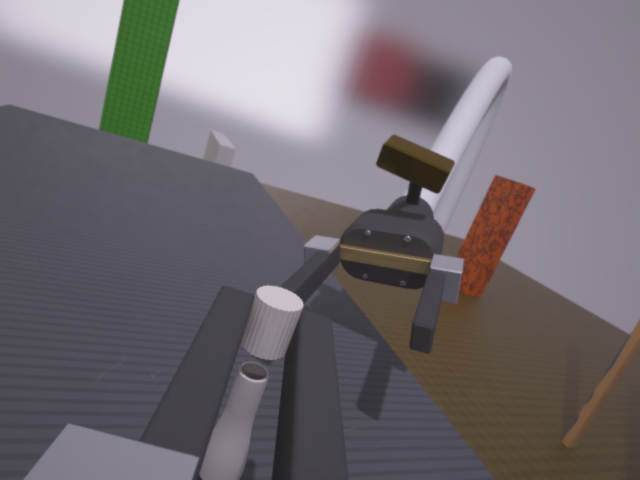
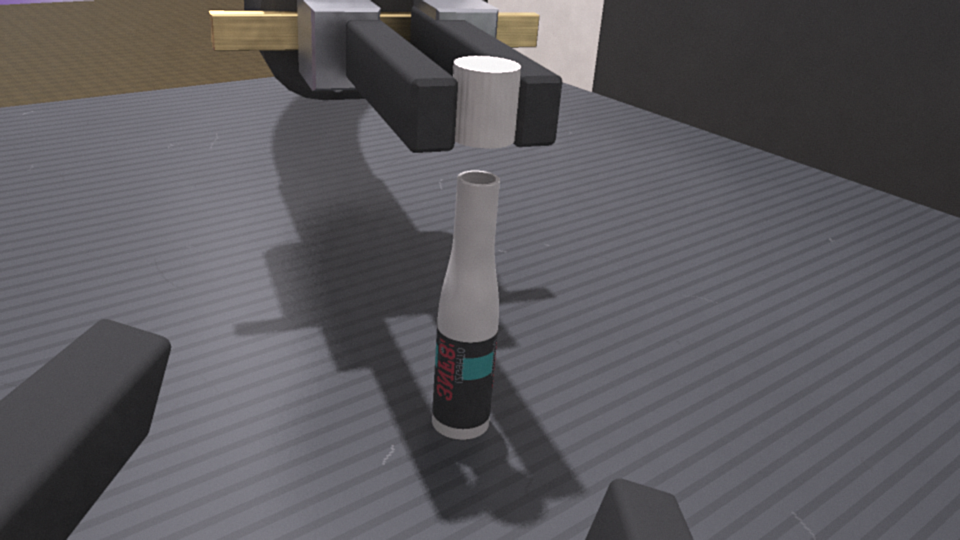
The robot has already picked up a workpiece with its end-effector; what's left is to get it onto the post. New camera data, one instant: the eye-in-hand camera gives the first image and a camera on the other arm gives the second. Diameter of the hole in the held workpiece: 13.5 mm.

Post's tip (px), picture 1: [254, 371]
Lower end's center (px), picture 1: [263, 344]
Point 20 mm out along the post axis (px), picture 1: [270, 326]
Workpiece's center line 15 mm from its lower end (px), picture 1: [276, 309]
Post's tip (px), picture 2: [478, 177]
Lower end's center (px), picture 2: [482, 137]
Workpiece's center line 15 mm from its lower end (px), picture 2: [486, 83]
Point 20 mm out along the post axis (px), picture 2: [483, 107]
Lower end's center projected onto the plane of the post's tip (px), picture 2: [479, 178]
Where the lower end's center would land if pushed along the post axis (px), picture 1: [254, 370]
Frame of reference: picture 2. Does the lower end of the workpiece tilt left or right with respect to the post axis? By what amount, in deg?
0 deg
